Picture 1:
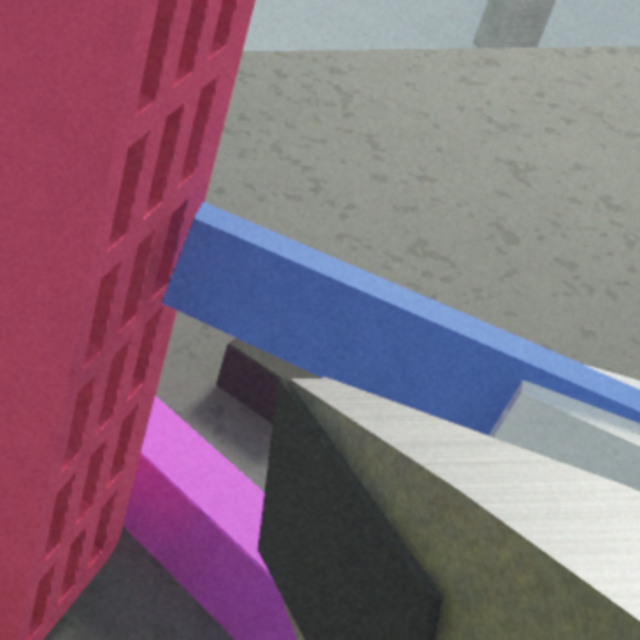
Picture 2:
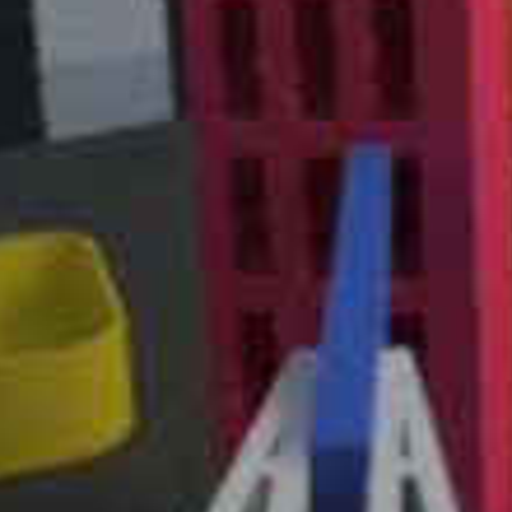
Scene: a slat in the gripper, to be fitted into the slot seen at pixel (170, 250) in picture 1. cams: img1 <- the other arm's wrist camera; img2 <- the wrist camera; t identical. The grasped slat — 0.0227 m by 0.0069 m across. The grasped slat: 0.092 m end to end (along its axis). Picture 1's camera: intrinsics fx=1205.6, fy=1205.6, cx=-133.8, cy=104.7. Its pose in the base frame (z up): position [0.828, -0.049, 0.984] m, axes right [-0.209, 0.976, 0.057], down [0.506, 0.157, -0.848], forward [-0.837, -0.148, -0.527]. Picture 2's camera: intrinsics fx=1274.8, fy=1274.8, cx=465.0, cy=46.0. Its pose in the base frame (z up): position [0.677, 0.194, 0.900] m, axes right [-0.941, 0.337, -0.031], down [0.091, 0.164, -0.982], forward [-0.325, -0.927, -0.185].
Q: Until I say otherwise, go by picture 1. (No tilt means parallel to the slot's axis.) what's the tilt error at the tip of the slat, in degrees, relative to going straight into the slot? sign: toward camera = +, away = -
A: +11°

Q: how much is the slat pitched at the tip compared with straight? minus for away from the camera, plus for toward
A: +11°

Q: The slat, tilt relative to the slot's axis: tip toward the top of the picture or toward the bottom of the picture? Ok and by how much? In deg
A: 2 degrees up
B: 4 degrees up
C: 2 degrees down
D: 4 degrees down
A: C

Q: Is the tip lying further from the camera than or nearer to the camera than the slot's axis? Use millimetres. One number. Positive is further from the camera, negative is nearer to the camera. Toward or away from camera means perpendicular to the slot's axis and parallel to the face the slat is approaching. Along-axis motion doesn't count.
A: -6

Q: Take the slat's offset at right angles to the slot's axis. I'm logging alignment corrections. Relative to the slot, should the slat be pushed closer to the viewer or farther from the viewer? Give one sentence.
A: It should be pushed farther from the viewer.

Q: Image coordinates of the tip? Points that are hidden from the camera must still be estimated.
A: (181, 253)

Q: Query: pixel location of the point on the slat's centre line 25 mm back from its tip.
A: (300, 306)

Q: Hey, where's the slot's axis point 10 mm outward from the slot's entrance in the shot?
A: (213, 271)

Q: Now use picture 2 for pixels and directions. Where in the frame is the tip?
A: (370, 204)

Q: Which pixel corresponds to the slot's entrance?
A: (399, 219)

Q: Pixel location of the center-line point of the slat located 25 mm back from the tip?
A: (364, 266)

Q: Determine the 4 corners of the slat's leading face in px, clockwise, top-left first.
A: (350, 144), (390, 145), (389, 263), (350, 263)

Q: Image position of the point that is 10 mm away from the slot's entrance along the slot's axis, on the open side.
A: (388, 238)

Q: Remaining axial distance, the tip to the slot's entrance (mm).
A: 4 mm

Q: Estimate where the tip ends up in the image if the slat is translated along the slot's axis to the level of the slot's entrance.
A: (374, 197)

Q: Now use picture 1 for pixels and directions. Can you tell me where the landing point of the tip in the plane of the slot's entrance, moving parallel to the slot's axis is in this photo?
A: (163, 244)

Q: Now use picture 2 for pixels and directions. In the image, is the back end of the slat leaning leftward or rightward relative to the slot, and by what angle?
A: Rightward, 10°
